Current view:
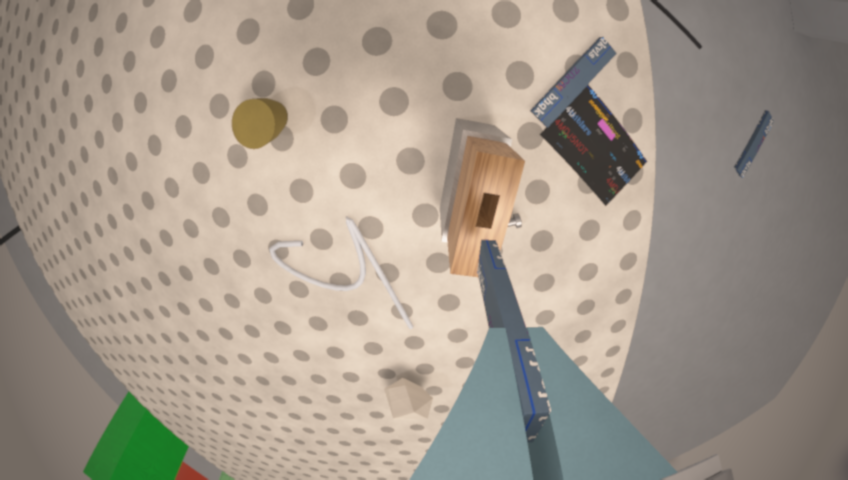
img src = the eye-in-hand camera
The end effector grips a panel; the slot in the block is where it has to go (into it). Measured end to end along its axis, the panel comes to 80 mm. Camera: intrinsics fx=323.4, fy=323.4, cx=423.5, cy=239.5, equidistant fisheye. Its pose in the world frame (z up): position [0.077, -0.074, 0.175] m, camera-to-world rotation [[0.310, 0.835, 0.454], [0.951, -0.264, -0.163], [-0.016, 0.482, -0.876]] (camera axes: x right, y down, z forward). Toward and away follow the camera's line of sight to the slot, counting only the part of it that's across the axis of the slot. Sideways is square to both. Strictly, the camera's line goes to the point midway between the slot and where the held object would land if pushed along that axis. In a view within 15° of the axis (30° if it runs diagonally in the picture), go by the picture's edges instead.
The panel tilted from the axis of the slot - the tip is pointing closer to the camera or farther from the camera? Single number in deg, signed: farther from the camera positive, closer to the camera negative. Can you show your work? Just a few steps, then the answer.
If it were straight, the panel would be seen about 33° from end-on
It's seen about 33° from end-on
Its tail end leans 33 - 33 = 0°
Answer: 0

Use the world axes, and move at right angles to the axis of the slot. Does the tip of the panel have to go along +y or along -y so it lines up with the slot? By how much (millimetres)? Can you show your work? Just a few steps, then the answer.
Move right ≈ 6.8 mm, along [-0.06, 1.00, 0.00]
Move farther from the camera ≈ -10.3 mm, along [1.00, 0.06, 0.00]
y: 6.8 × 1.0 + -10.3 × 0.06 = 6.2 mm
Answer: +y, 6.2 mm

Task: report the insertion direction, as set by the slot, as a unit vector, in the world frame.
[0.00, 0.00, -1.00]

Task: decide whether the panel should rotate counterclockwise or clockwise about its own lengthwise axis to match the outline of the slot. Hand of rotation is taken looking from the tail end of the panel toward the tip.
Clockwise

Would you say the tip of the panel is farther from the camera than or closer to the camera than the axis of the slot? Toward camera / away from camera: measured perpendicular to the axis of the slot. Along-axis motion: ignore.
Farther

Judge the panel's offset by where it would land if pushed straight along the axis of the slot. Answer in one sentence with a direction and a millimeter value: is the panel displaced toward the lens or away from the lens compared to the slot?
It is displaced 10.3 mm away from the lens.

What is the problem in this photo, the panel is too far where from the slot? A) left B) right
A

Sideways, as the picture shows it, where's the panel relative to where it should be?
Too far left
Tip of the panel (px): [486, 256]
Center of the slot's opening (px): [487, 211]
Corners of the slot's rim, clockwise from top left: [483, 192], [500, 195], [491, 229], [475, 226]
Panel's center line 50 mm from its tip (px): [509, 342]
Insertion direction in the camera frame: [0.02, -0.48, 0.88]
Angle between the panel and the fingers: 14°
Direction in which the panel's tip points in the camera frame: [0.02, -0.48, 0.88]
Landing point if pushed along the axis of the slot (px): [480, 234]
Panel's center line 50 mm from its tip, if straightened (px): [509, 343]
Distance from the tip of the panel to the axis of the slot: 12.3 mm
